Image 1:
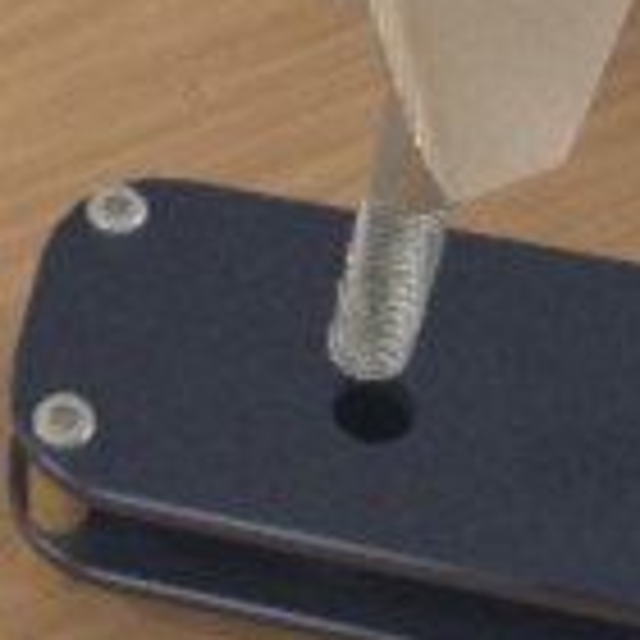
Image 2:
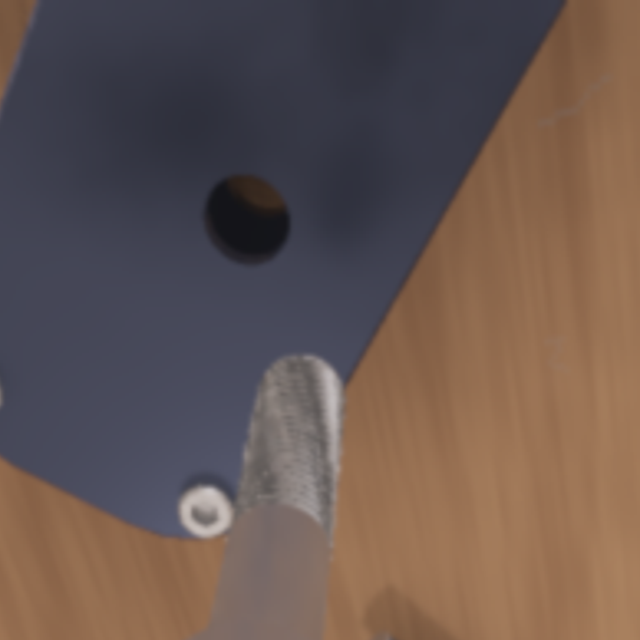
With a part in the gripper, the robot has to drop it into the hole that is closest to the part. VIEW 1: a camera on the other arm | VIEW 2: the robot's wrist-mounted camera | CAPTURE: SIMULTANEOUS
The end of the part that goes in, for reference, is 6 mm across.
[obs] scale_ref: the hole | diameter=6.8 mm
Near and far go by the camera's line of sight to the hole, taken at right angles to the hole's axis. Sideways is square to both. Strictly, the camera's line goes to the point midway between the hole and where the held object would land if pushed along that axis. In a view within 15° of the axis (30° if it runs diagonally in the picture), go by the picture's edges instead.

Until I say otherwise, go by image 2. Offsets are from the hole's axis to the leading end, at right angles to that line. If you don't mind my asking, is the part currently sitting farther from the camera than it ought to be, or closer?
farther

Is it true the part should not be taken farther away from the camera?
Yes

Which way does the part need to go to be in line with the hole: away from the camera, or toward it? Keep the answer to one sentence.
It needs to go toward the camera.

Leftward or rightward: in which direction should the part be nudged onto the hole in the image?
Leftward

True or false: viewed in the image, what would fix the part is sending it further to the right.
False
